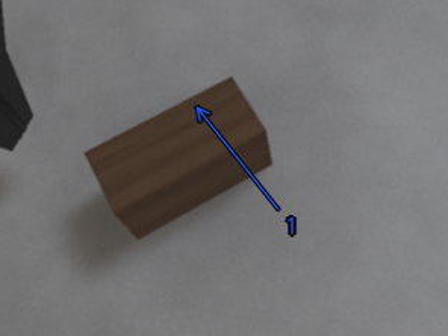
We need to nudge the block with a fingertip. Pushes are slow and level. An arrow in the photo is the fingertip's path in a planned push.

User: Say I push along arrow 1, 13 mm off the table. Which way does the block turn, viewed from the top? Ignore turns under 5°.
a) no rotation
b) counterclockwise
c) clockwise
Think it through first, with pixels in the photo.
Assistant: The push goes from [278, 209] to [197, 107].
In the photo, it goes mostly up.
The center of mass is at [184, 159].
The push's line passes right of the center of mass.
Pushing up, right of the center of mass, turns it counterclockwise.
Answer: b
